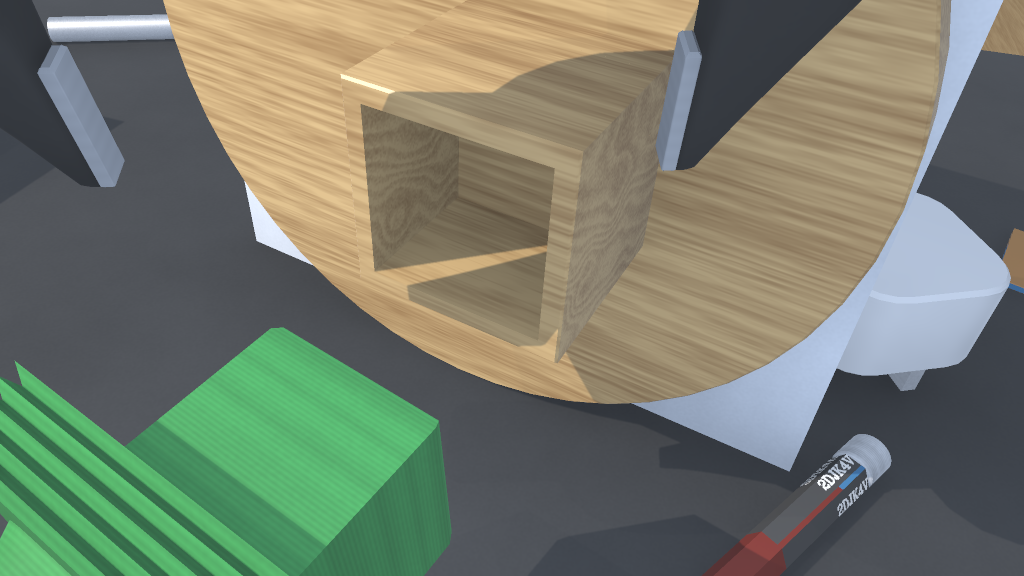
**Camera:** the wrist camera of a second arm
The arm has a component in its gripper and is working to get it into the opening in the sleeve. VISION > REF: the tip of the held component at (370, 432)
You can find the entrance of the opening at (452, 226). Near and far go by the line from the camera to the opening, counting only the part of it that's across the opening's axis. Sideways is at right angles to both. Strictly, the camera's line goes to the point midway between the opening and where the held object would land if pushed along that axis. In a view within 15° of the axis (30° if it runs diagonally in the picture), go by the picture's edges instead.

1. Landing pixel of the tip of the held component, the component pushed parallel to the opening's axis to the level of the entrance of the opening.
(468, 323)
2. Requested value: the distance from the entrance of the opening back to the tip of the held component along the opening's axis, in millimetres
26.4 mm
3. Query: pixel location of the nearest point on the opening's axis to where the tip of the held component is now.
(341, 330)
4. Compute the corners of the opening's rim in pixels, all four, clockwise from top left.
(360, 103), (554, 168), (538, 340), (374, 271)
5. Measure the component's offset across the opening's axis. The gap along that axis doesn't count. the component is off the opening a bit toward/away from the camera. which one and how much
away, 14.0 mm
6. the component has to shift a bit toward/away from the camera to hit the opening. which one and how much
toward, 14.0 mm
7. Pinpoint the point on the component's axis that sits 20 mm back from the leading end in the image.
(263, 541)
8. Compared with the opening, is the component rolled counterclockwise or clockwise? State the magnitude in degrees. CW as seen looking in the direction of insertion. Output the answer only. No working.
0 deg
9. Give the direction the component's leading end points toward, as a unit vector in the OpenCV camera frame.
[0.58, -0.57, 0.58]
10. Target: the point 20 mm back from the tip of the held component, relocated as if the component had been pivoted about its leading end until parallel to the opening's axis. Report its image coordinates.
(272, 541)
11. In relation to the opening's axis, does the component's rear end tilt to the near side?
no
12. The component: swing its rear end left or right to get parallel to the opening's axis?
right
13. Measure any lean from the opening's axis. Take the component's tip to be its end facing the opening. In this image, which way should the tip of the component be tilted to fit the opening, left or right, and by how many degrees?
Left, 2 degrees
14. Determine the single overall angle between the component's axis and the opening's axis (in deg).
7 deg
